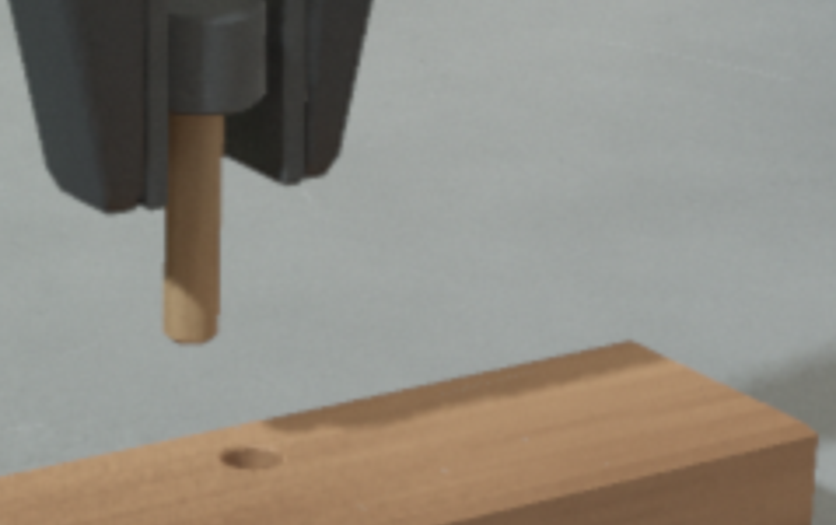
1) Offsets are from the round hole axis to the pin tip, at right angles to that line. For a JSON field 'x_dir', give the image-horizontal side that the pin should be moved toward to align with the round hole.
right
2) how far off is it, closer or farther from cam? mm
farther, 1.7 mm
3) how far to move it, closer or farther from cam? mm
closer, 1.7 mm
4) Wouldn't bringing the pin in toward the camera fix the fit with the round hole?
Yes
